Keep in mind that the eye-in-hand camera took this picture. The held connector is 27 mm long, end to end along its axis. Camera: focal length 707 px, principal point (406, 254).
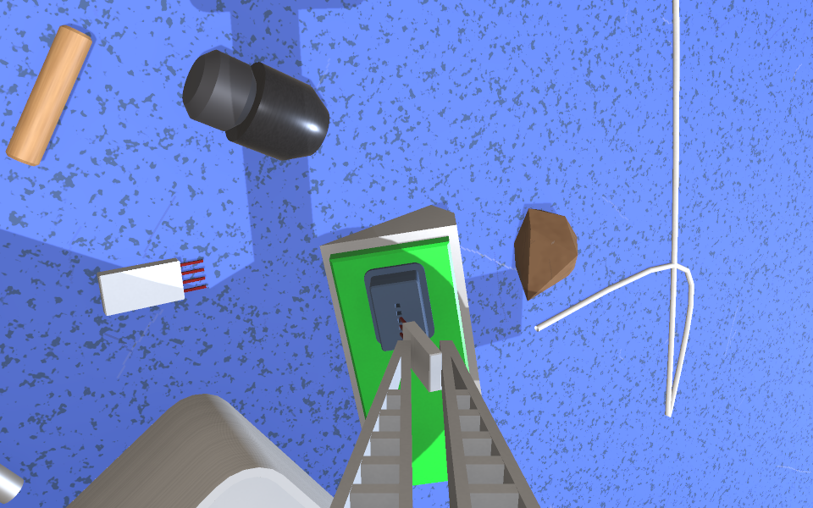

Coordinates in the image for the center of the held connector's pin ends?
(400, 329)

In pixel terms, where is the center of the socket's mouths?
(399, 317)

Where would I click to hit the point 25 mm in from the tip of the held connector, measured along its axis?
(432, 368)

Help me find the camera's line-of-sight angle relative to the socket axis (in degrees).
28°

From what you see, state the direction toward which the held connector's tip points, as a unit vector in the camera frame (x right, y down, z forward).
[-0.34, -0.32, 0.88]

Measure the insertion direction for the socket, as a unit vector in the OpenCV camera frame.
[0.00, -0.39, 0.92]

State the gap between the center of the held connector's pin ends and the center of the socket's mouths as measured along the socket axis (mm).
3 mm

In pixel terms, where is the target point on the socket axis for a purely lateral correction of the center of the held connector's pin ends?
(399, 321)

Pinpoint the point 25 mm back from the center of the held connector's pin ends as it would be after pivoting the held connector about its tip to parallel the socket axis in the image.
(400, 375)

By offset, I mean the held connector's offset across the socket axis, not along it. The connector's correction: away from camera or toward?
Toward the camera.

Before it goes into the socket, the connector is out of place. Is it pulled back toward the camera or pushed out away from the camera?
Pushed out

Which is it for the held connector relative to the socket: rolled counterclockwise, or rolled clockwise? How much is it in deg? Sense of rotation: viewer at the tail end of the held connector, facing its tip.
Clockwise, 9°

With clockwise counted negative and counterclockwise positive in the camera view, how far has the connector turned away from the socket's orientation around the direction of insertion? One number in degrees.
-9°

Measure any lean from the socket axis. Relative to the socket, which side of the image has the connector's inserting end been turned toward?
Left

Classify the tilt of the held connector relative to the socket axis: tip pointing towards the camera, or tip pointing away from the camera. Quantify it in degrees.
Away, 3°

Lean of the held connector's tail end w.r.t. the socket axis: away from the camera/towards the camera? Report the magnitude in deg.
Towards, 3°

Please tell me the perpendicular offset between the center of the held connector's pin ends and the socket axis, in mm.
3 mm
